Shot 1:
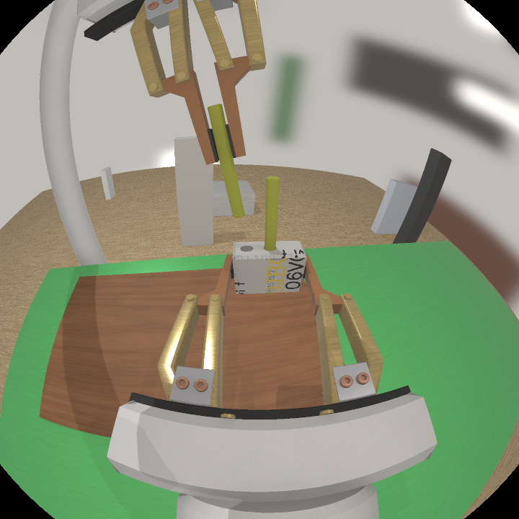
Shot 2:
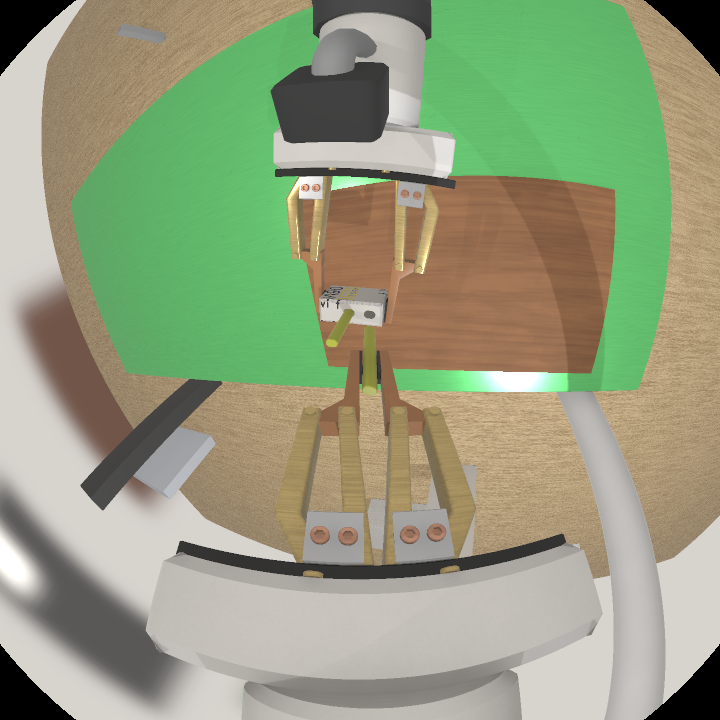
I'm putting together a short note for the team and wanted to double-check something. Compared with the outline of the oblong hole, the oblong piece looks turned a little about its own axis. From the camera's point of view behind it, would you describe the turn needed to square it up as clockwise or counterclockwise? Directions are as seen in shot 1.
Counterclockwise
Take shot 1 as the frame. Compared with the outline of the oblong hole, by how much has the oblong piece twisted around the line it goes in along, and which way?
Clockwise, 18°.
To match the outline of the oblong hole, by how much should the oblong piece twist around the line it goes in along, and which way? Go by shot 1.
Anticlockwise, 18°.
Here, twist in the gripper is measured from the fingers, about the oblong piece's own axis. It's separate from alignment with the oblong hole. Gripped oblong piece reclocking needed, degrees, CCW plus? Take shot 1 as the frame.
+19°
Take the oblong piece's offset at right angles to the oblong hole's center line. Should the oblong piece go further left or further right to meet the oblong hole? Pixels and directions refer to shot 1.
right
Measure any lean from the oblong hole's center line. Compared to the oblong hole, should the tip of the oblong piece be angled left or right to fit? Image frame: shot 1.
Left.
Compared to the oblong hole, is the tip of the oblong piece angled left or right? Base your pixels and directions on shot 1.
Right.
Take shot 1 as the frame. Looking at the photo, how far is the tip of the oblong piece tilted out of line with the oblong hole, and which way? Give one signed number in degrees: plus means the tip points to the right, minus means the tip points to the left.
9°
